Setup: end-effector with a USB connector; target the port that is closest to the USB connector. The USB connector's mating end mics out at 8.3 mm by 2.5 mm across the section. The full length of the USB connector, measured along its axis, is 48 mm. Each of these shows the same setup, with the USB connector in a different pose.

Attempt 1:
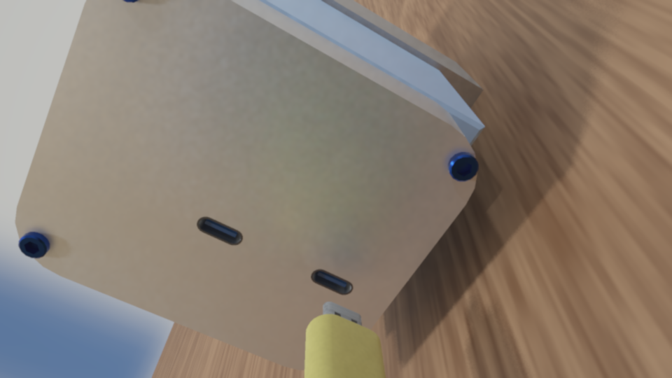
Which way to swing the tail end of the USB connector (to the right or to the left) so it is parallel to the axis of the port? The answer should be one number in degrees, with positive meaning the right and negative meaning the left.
-1

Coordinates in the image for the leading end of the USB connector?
(342, 311)

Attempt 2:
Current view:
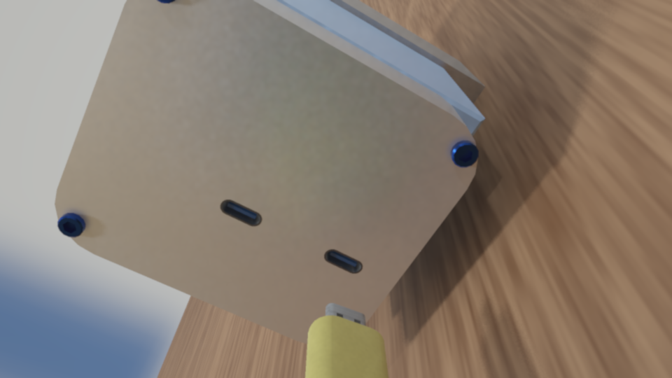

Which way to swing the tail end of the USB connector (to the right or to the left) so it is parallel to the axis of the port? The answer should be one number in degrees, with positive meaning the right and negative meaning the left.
0

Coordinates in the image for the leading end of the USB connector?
(345, 312)

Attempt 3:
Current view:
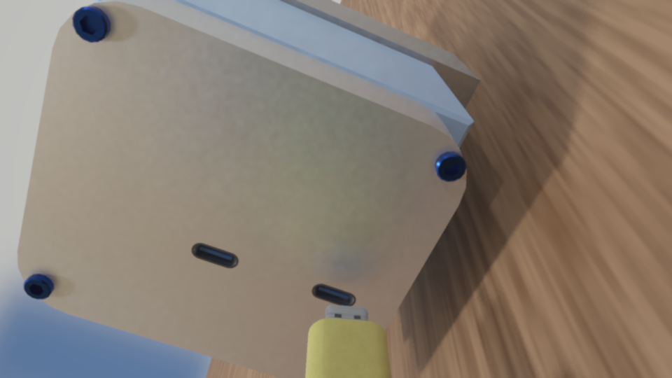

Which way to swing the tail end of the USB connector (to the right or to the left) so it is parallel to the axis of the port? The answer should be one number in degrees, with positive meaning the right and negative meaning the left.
0

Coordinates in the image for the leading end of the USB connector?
(346, 310)

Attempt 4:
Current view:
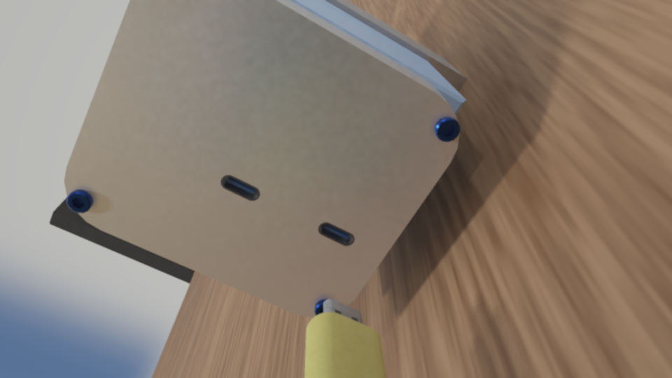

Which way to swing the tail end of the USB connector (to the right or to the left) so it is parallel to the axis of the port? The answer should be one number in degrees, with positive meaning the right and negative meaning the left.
0

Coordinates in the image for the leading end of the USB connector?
(342, 308)

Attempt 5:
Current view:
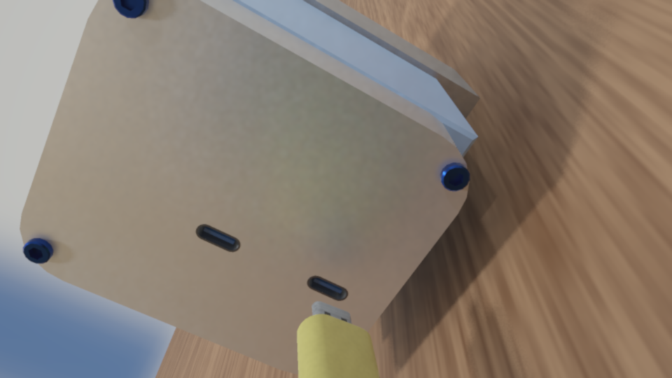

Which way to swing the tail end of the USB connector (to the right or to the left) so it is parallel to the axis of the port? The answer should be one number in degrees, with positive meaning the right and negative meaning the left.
-5

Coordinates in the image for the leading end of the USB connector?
(331, 310)

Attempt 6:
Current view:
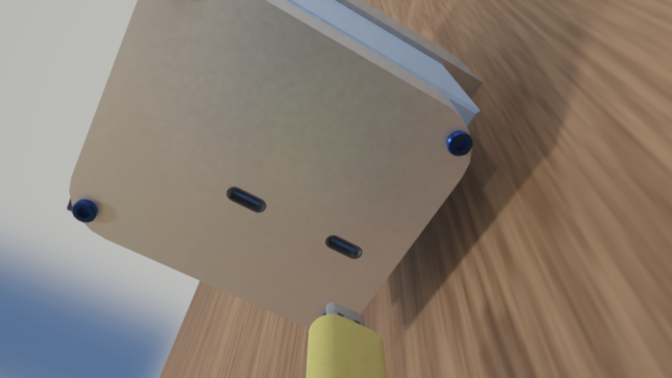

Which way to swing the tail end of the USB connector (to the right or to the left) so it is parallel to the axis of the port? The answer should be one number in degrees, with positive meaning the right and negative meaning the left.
0

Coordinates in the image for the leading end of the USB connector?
(345, 312)
